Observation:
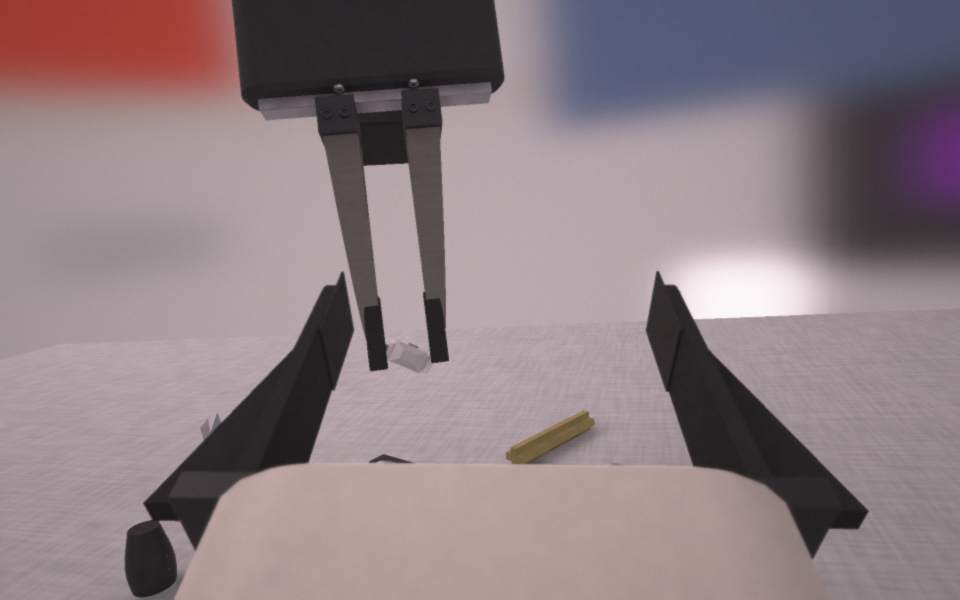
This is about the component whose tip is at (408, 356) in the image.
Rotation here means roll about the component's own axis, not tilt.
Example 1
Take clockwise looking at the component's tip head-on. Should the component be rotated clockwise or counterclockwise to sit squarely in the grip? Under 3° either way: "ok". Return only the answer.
counterclockwise
